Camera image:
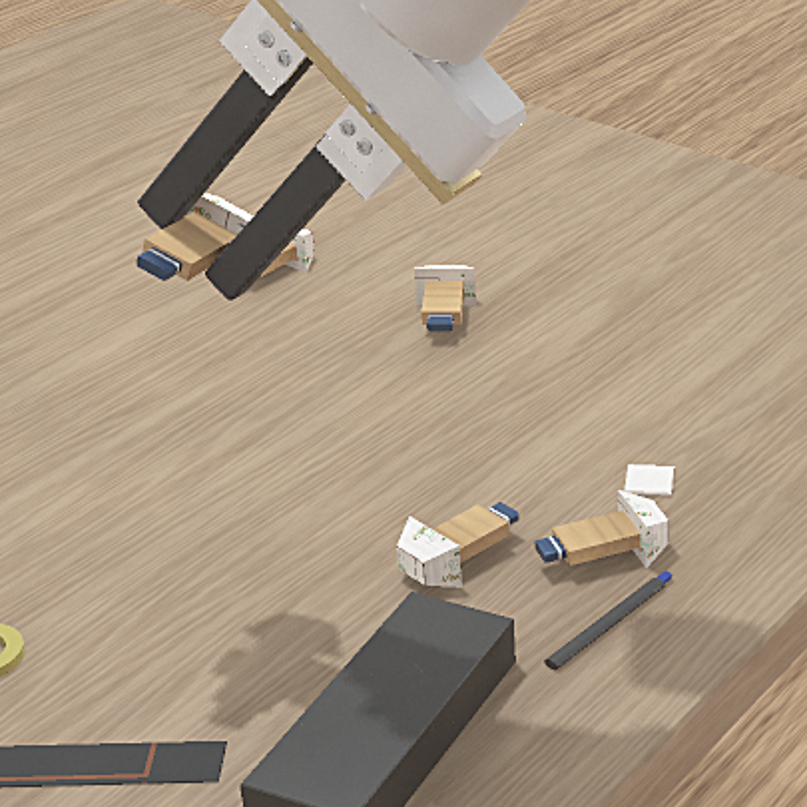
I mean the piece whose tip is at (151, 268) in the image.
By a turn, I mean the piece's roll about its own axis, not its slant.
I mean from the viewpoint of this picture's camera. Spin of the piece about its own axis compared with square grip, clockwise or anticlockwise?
anticlockwise
